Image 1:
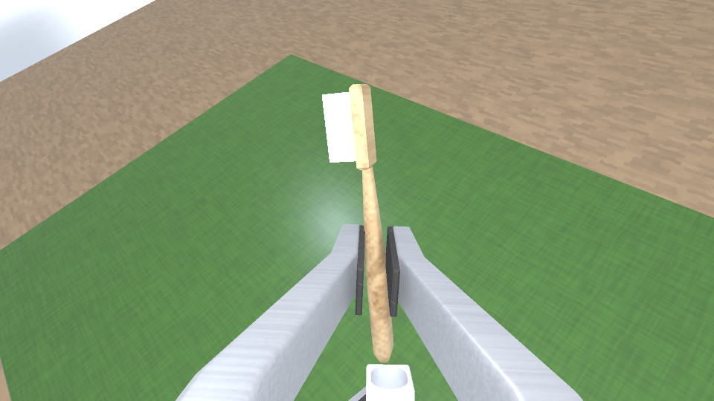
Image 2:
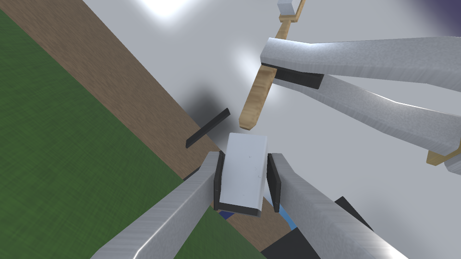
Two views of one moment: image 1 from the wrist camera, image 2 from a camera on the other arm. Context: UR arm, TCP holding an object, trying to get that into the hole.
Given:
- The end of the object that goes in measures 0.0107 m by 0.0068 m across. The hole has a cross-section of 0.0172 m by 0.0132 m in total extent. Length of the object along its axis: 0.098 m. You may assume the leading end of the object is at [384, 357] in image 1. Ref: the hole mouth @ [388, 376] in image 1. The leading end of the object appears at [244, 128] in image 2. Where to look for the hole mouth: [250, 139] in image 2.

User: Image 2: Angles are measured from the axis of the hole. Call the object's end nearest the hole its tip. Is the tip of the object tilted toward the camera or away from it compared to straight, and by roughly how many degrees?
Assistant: Away from the camera, 8°
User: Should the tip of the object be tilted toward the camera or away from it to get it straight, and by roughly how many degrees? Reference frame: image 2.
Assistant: Toward the camera, 8°
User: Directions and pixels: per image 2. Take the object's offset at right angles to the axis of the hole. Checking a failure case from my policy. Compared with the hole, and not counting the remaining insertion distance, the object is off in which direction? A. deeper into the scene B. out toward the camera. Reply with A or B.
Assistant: B
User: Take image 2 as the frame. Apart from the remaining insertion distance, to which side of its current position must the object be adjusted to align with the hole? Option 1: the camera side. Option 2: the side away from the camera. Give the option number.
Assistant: 2
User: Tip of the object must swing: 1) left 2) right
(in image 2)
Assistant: 2
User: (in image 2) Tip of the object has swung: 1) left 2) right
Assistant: 1
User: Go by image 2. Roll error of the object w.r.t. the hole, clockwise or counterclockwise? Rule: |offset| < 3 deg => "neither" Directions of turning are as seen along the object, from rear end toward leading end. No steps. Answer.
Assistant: Clockwise
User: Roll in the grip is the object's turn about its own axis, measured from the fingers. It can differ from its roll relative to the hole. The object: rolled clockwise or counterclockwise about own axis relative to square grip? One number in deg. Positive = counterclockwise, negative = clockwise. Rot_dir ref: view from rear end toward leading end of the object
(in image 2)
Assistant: -14
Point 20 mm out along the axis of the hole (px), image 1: [388, 322]
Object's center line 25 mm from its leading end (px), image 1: [379, 297]
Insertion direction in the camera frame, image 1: [0.01, 1.00, 0.03]
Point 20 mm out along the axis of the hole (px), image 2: [255, 106]
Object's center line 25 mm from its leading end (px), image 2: [260, 88]
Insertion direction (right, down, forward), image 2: [-0.18, 0.93, -0.34]
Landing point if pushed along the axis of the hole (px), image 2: [243, 137]
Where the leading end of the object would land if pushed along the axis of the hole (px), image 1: [384, 371]
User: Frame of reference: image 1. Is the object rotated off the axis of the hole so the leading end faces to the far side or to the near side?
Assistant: Far side
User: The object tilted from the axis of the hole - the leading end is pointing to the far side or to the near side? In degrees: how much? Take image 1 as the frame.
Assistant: 13 deg to the far side
